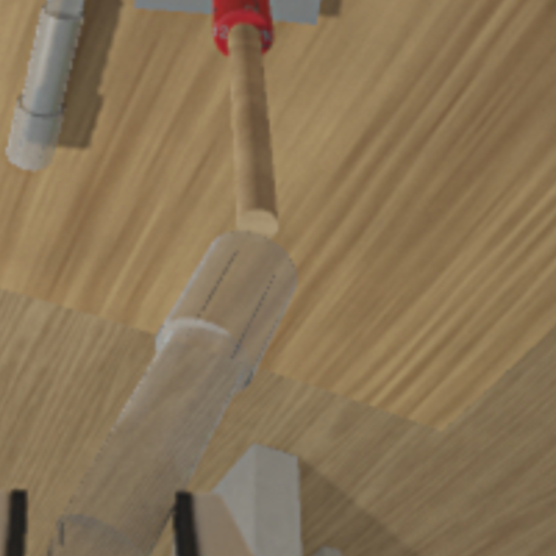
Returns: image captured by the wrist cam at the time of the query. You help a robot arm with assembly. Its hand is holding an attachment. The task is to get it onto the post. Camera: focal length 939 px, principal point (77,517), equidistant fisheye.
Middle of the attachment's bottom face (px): (252,268)
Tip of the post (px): (257,225)
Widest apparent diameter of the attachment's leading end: 95 px
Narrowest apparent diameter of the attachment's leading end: 68 px
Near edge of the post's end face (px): (256,209)
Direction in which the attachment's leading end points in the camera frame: [0.44, -0.76, 0.47]
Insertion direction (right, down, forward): [0.09, -0.85, 0.52]
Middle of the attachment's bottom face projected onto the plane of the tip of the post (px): (250,217)
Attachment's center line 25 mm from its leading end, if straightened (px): (257,390)

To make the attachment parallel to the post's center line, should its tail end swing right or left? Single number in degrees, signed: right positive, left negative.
20.5

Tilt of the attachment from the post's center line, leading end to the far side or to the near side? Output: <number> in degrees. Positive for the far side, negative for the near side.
4.1

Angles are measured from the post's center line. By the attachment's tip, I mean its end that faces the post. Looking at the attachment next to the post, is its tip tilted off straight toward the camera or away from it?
Its tip is tilted off away from the camera.

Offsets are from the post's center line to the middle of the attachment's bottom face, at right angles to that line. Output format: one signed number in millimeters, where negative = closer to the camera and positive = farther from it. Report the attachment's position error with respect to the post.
-1.9

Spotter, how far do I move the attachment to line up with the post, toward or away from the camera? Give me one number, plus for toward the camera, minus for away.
-1.9 mm
